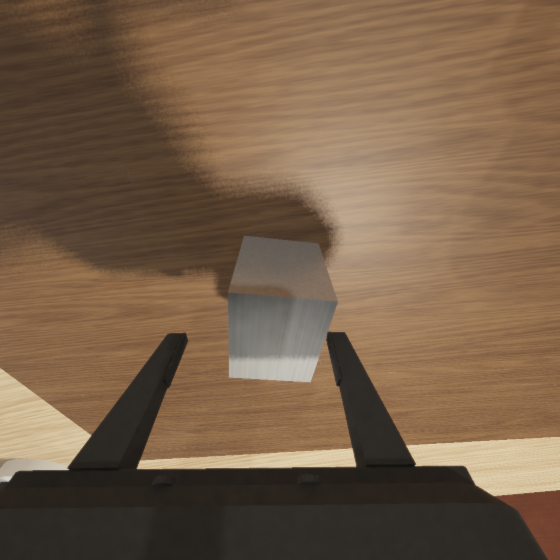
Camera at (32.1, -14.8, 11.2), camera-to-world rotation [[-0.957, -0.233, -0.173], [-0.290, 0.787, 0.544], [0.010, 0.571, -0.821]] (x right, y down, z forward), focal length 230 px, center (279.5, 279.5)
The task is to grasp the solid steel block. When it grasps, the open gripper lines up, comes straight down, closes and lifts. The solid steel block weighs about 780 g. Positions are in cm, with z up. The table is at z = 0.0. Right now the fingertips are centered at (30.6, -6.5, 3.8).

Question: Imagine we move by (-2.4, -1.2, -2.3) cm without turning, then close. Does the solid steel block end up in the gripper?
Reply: No.
